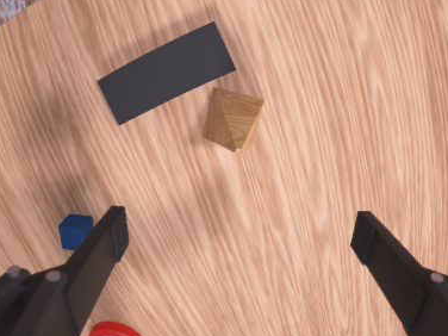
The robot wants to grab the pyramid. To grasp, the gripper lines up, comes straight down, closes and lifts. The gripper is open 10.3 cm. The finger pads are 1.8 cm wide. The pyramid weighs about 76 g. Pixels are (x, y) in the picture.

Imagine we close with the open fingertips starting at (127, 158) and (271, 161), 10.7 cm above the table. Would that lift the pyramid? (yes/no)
no
